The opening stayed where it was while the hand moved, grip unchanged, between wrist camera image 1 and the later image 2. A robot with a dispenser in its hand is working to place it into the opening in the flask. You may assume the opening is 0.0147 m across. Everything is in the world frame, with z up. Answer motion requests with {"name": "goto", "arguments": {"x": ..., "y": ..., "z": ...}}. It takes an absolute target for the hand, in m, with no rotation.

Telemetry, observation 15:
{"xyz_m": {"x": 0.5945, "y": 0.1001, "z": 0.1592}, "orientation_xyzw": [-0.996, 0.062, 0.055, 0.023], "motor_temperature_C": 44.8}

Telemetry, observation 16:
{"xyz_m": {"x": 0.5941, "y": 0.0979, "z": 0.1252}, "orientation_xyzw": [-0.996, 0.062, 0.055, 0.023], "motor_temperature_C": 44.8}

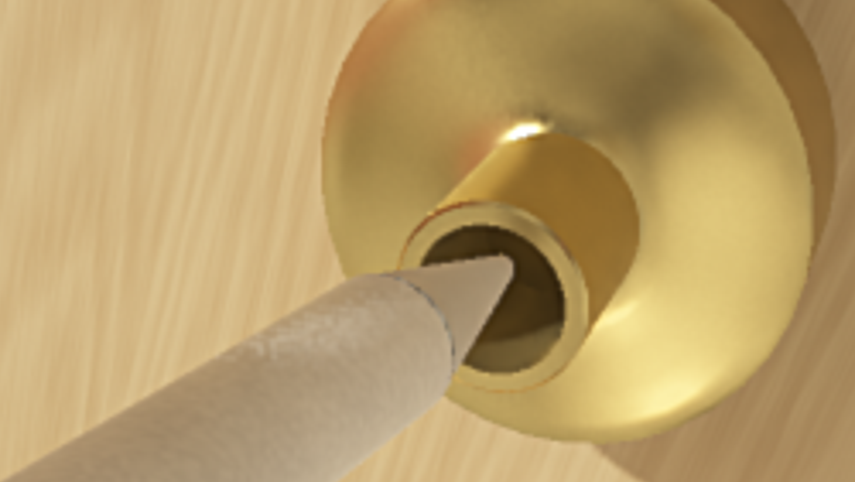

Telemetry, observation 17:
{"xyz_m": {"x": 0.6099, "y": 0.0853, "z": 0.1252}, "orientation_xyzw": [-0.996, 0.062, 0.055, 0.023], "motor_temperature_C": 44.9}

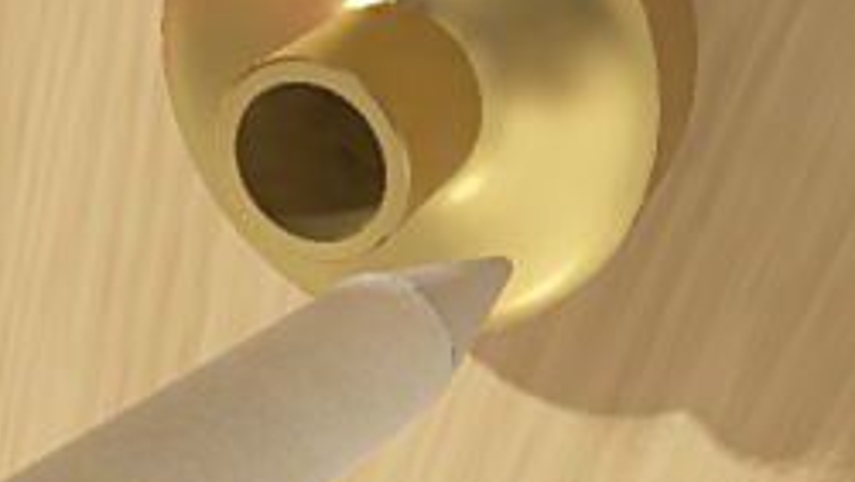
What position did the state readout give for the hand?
{"x": 0.6099, "y": 0.0853, "z": 0.1252}
